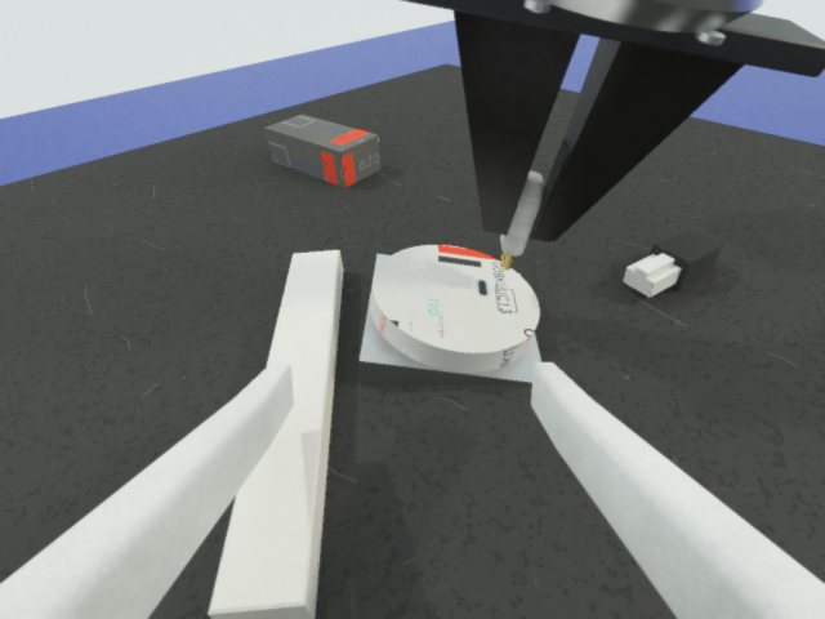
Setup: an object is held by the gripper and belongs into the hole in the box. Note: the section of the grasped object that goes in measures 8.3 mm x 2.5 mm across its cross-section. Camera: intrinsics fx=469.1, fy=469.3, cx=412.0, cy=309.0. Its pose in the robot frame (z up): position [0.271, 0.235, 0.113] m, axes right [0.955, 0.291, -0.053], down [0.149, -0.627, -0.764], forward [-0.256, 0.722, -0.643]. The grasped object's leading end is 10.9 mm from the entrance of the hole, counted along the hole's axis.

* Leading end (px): [505, 263]
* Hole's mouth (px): [482, 287]
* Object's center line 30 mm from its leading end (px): [533, 180]
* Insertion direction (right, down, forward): [-0.14, 0.75, 0.64]
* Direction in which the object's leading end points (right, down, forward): [-0.15, 0.75, 0.64]
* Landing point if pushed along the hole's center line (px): [496, 288]
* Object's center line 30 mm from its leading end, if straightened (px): [532, 180]
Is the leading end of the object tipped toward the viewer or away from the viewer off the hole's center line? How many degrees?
0°
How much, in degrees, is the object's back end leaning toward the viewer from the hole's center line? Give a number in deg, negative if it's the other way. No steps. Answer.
0
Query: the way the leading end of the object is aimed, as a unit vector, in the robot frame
[-0.19, -0.06, -0.98]
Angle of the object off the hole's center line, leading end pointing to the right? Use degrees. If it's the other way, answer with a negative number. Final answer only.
0
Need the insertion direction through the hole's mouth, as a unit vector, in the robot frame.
[-0.19, -0.05, -0.98]
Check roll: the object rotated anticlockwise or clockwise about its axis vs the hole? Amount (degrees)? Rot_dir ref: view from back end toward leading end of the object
Clockwise, 2°
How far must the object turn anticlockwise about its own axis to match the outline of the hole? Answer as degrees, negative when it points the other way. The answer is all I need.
2
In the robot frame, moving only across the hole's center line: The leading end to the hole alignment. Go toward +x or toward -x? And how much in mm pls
-x, 4.7 mm
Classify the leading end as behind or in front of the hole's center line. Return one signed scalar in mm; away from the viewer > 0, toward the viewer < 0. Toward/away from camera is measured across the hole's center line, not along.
1.8
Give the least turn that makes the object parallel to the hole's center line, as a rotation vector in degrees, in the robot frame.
[0, 0, 0]
